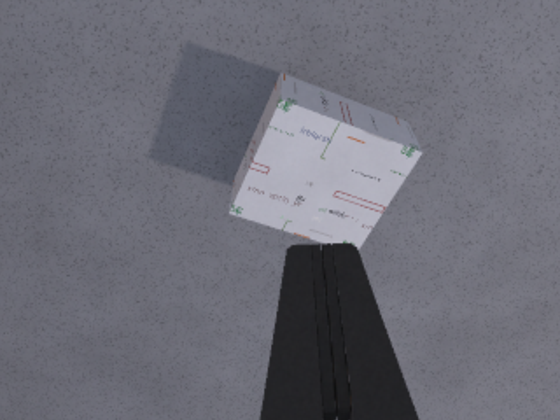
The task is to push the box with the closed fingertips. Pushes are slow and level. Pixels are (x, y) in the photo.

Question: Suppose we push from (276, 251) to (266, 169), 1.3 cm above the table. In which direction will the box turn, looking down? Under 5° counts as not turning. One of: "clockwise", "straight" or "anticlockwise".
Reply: clockwise
